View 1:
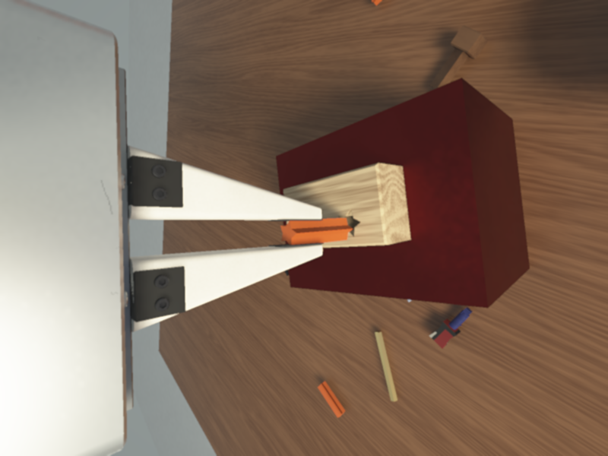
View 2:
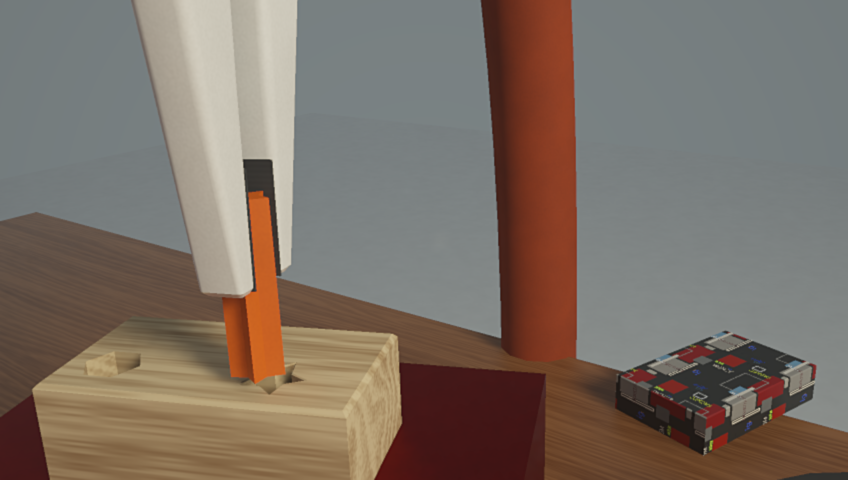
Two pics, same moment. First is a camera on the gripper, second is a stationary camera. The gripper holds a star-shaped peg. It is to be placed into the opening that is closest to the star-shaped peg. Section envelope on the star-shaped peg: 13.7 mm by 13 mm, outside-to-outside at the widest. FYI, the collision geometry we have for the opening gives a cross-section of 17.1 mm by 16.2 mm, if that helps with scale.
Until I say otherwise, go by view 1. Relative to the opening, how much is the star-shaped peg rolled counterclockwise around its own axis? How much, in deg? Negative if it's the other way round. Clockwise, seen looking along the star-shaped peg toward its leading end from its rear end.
-4

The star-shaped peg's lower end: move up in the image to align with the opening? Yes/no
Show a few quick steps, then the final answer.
Leading end at [343, 228], opening at [348, 223]
Gap along the axis ≈ 3.0 mm
Pushed straight in, it lands at [346, 228]
Its miss has a component of 5.0 px down in the image
Scale that way ≈ 1.58 px/mm
Offset = 5.0 / 1.58 = 3.2 mm
Final answer: Yes

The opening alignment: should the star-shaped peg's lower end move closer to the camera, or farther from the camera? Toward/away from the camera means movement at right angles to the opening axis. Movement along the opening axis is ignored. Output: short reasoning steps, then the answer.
View 1: leading end at [343, 228], opening at [348, 223]
View 2: leading end at [259, 371], opening at [272, 377]
Let g be the gap along the axis, d the offset away from view 1's camera, and s the offset downward in view 1
s ≈ 3.1 mm
In view 1 it looks 3.3 mm out along the axis: 0.61 g + 0.79 d - 0.01 s = 3.3
In view 2 it looks 1.8 mm out along the axis: 0.89 g + 0.19 d - 0.4 s = 1.8
Solving: g = 3.0 mm, d = 1.9 mm
Final answer: Closer

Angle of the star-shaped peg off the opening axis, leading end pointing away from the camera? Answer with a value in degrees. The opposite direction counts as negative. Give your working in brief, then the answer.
If it were straight, the star-shaped peg would be seen about 39° from end-on
It's seen about 40° from end-on
Its rear end leans 40 - 39 = 1° farther from the camera, so its leading end points closer to the camera
Final answer: -1

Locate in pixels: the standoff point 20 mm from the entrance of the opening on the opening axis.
[327, 225]

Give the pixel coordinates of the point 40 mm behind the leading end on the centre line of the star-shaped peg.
[295, 232]

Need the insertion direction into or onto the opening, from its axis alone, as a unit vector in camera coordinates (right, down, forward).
[0.72, -0.08, 0.69]

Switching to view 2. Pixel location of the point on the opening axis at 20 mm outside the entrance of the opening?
[265, 305]

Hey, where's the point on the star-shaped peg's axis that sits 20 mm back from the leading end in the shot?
[252, 297]

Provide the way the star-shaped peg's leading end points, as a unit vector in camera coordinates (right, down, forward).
[0.04, 0.96, 0.28]

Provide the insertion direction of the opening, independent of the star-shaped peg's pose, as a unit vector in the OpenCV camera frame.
[0.03, 0.95, 0.31]

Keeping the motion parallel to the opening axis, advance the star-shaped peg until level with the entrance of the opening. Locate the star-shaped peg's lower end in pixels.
[260, 382]

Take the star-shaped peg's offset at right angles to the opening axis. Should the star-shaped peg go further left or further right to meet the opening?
right

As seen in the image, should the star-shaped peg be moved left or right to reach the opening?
Right
